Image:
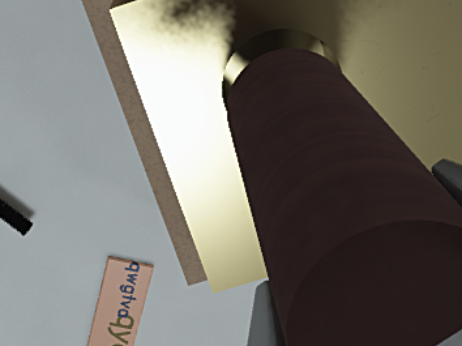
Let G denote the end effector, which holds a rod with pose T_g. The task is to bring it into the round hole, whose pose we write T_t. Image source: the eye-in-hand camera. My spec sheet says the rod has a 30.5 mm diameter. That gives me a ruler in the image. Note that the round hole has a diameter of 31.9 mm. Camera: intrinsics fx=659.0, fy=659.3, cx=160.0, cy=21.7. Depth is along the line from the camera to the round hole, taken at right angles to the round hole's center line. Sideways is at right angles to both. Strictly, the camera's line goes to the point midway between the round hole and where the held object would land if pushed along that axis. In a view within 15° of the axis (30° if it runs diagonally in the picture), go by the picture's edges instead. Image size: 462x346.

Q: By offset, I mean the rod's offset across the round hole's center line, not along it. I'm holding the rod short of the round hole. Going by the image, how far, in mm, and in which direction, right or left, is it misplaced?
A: 1.1 mm, left

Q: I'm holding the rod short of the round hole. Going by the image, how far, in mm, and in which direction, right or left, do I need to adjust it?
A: 1.1 mm, right

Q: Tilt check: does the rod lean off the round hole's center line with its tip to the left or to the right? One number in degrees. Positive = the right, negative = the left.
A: 0

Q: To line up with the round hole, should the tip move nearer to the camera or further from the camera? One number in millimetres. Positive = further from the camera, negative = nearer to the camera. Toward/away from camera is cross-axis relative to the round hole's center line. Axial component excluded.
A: -0.2
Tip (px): (289, 109)
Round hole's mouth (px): (282, 87)
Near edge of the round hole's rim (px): (254, 36)
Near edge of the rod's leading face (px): (260, 56)
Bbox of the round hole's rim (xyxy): [221, 28, 342, 144]
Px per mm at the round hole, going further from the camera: 3.6
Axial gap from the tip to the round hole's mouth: 13.8 mm
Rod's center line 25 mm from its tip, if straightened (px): (312, 152)
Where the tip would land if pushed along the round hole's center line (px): (279, 90)
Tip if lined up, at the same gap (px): (292, 106)
